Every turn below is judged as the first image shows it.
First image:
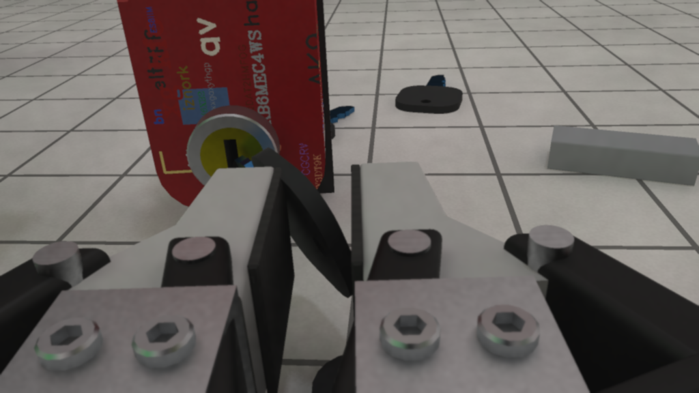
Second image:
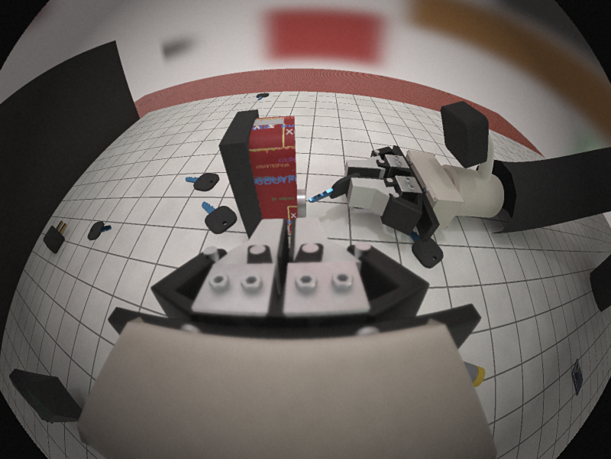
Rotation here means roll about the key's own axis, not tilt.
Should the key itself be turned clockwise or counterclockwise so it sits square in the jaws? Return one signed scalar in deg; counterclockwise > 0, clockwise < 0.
-19
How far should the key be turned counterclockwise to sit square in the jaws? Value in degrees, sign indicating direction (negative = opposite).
-19
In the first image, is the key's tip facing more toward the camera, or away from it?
Away
